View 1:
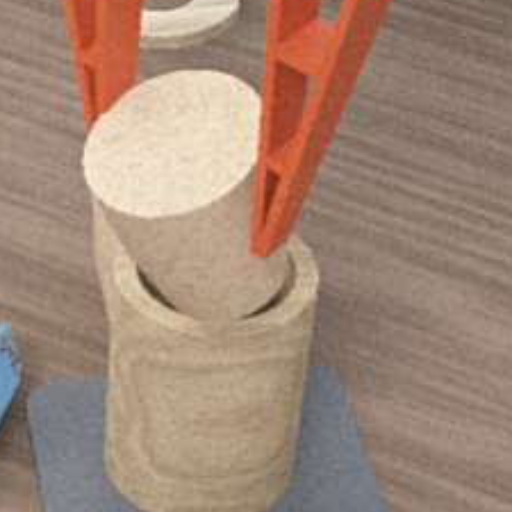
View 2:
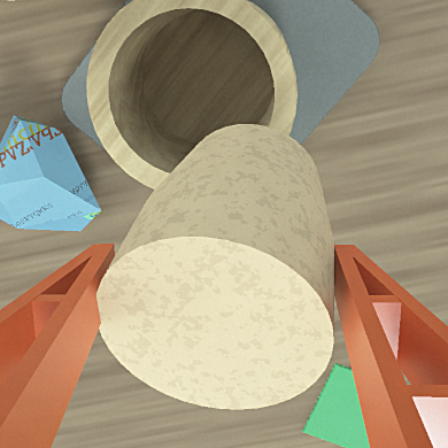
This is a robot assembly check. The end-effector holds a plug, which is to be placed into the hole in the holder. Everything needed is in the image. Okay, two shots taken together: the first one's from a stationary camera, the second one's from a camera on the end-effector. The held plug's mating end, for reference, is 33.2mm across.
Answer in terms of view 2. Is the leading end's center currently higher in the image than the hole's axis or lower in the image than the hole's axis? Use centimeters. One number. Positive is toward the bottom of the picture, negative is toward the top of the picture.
1.5
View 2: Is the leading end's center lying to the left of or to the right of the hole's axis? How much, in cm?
1.3 cm right
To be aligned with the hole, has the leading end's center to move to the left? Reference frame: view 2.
yes
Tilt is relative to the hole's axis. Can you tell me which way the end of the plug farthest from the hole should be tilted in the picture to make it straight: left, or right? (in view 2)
Right
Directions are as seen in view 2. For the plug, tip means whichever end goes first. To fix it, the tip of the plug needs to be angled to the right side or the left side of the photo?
It needs to be angled to the left side.
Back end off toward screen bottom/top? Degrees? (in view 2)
Toward screen bottom, 21°
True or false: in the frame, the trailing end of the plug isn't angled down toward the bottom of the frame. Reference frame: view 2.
False
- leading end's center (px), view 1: (225, 271)
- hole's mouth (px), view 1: (216, 268)
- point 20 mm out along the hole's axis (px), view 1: (223, 191)
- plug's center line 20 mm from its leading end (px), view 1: (200, 207)
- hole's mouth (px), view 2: (191, 95)
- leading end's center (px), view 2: (252, 183)
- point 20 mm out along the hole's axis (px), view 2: (178, 108)
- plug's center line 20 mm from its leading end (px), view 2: (234, 250)
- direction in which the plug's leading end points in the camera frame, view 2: [0.15, -0.61, 0.78]
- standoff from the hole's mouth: 1.5 cm
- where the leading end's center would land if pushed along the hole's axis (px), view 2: (255, 166)
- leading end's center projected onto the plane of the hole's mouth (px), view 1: (220, 329)
